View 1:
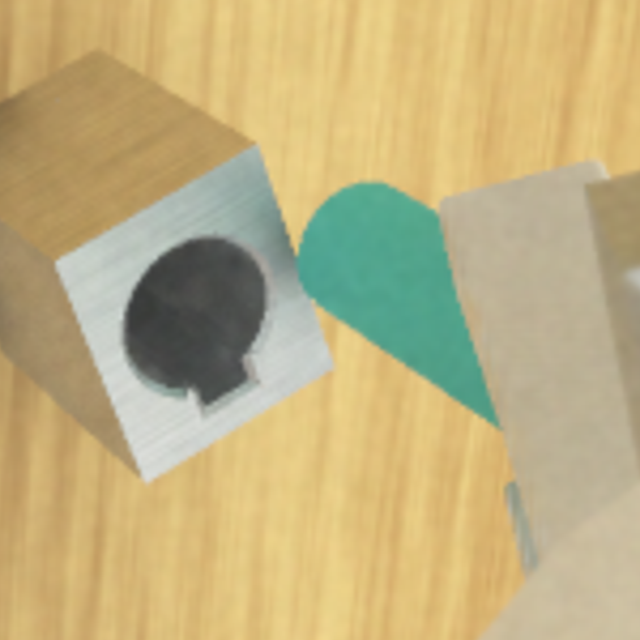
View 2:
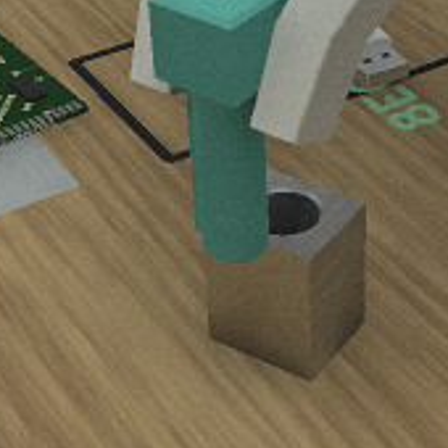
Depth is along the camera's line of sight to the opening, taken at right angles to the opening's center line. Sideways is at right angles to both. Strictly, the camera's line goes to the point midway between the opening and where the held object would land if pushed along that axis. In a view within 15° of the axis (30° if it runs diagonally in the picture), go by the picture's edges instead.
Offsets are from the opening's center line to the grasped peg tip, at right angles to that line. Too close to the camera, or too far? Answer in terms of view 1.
Too far.
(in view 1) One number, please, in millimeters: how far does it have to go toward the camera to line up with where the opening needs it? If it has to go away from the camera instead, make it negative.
+8 mm
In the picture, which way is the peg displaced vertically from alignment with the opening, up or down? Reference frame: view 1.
Up
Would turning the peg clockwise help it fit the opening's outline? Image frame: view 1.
No.
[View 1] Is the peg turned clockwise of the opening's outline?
Yes.
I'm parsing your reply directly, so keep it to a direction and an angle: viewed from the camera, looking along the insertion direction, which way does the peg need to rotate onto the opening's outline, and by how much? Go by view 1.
counterclockwise 3°
